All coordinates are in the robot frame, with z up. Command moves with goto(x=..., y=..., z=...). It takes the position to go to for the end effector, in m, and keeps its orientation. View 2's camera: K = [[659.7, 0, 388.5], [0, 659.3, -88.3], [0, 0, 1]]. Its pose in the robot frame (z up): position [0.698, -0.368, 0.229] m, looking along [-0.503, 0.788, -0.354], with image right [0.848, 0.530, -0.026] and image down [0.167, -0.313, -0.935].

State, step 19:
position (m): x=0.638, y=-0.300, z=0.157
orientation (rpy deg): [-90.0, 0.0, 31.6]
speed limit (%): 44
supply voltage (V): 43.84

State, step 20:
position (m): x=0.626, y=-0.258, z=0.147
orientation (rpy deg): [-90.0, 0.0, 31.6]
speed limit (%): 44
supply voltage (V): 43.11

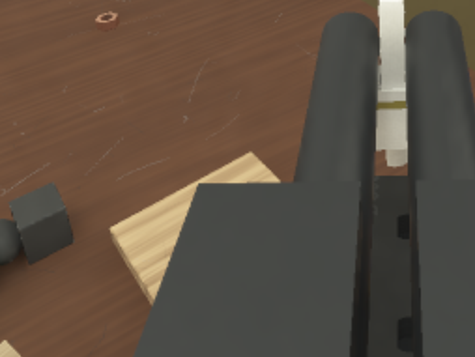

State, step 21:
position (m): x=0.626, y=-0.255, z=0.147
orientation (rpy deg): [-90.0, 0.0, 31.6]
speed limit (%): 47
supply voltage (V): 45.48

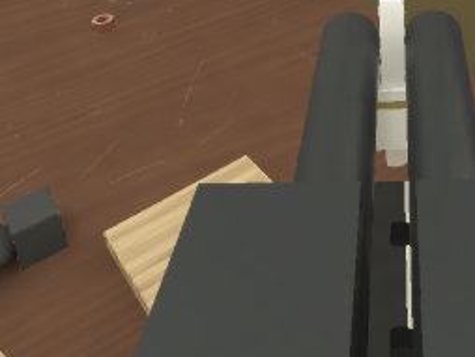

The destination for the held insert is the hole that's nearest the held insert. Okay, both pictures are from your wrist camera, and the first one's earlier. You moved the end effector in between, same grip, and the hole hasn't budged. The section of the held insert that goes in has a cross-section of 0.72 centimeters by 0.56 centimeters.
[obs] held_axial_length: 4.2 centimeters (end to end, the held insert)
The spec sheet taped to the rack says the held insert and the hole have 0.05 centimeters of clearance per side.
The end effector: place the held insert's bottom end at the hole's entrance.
goto(x=0.625, y=-0.252, z=0.120)
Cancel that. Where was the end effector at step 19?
x=0.638, y=-0.300, z=0.157
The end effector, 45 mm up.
goto(x=0.626, y=-0.255, z=0.192)
